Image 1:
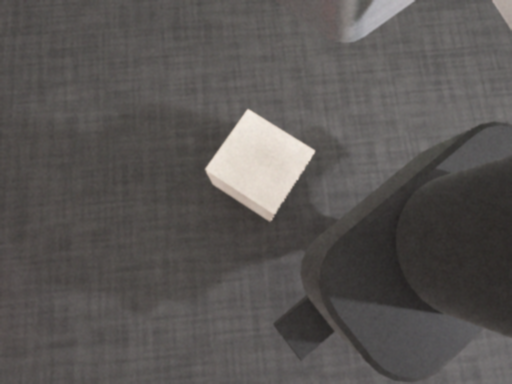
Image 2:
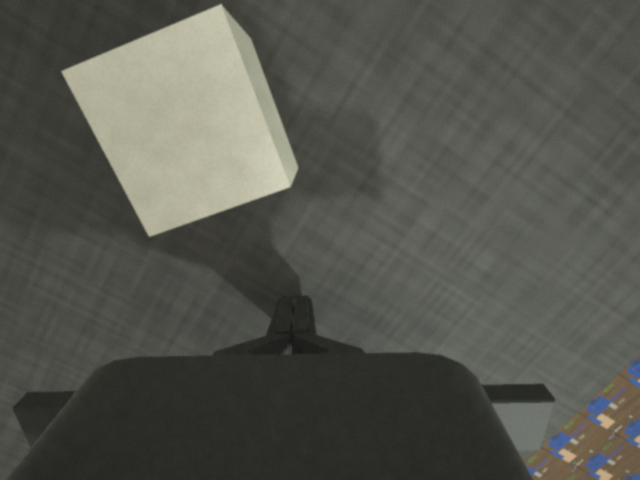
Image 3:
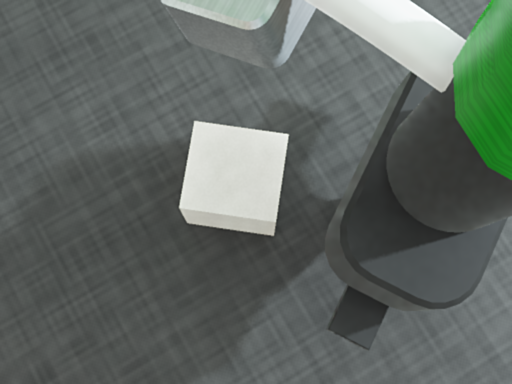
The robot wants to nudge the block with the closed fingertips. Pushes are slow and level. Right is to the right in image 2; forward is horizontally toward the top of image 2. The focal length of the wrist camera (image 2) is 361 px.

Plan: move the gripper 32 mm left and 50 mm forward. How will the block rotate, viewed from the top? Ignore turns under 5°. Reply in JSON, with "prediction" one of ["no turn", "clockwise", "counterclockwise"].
{"prediction": "clockwise"}

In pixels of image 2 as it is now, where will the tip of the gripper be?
[194, 183]

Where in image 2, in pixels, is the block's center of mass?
[204, 129]

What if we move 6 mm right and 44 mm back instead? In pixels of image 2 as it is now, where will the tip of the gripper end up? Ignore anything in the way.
[313, 411]

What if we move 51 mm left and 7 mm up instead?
[150, 327]

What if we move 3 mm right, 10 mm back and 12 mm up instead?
[302, 360]

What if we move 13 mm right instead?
[329, 317]
